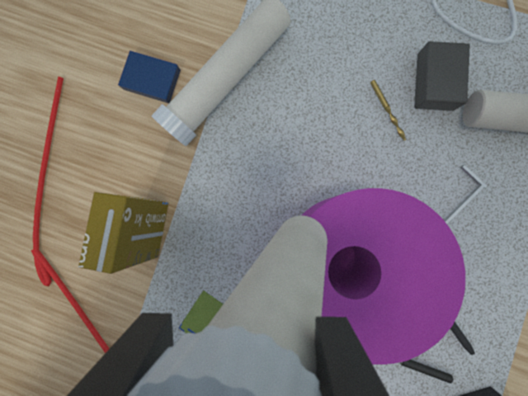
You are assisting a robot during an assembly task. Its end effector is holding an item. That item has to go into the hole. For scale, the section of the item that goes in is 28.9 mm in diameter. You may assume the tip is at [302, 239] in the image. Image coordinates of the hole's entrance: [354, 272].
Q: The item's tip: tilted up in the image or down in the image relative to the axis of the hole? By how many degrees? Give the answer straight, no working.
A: Up, 11.0 deg
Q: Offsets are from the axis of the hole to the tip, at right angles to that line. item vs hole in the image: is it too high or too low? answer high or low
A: high
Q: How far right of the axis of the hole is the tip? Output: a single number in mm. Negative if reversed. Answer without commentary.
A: -32.0
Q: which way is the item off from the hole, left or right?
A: left
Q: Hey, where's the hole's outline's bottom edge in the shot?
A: [355, 299]
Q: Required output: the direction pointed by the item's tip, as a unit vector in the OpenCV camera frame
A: [0.22, -0.14, 0.97]
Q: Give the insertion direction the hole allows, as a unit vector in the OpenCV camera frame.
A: [0.04, 0.06, 1.00]
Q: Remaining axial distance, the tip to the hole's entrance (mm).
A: 7.5 mm
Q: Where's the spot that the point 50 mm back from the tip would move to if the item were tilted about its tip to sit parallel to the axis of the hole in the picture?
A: [311, 248]
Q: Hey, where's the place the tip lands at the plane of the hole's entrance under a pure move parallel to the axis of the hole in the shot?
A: [301, 238]
